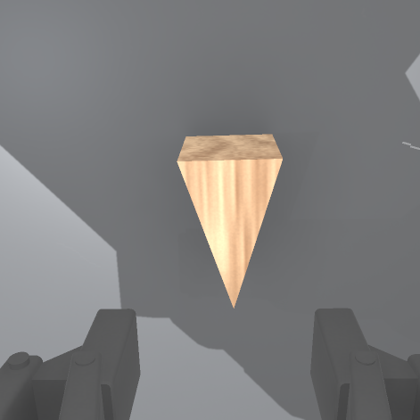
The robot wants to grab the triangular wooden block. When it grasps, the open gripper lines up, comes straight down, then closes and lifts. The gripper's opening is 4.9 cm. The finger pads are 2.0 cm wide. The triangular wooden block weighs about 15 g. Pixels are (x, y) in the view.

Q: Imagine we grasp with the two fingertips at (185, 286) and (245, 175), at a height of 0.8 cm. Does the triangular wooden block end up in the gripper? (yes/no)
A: no
